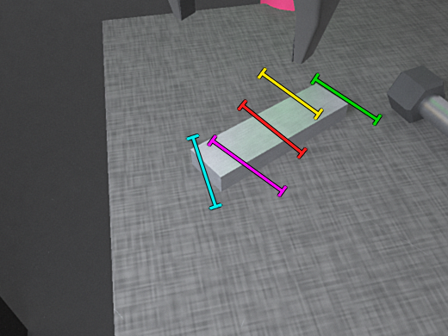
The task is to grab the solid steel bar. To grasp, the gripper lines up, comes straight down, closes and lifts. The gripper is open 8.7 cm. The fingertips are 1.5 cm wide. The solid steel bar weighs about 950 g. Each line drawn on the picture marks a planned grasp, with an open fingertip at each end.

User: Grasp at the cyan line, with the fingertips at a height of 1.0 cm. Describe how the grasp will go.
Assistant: It slips out as the fingers close.
